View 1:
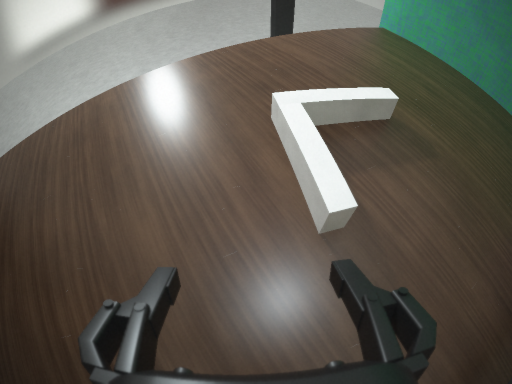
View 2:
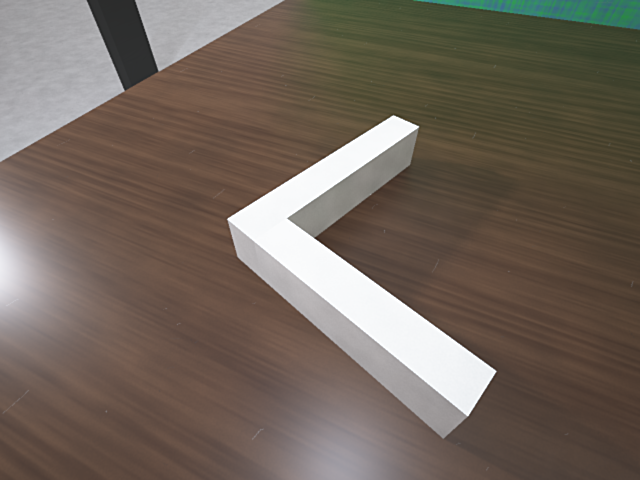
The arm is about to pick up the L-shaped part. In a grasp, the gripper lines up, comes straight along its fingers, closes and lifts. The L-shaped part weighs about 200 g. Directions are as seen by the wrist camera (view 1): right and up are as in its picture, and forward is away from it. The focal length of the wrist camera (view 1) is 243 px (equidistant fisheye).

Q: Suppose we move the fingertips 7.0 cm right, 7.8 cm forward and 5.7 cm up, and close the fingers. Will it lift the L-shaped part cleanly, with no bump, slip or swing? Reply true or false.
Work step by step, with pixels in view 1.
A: Open fingertips: [293, 175] and [378, 173]
Their height above the table: 2.1 cm
Way in: clear.
The fingers overlap it by 2.7 cm from their tips.
Width at the pads: 3.0 cm
Once gripped, the pads press on it head-on.
Weight: about 200 g
Center of mass: [328, 125]
The pads can hold that.
Answer: true

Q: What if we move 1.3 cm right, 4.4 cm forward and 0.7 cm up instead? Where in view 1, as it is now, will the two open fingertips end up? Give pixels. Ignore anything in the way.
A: [216, 246] and [329, 241]

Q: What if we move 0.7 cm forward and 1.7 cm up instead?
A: [181, 242] and [327, 236]

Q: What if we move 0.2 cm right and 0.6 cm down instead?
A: [184, 287] and [333, 280]

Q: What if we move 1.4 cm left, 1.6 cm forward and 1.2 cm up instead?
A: [164, 246] and [299, 242]

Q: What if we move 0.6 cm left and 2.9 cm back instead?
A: [145, 297] and [335, 292]

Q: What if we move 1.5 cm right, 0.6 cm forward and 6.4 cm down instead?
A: [215, 366] and [340, 356]

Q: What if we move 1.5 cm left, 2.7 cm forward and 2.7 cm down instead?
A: [173, 299] and [292, 297]

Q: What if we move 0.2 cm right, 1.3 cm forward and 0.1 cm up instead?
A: [190, 267] and [327, 261]
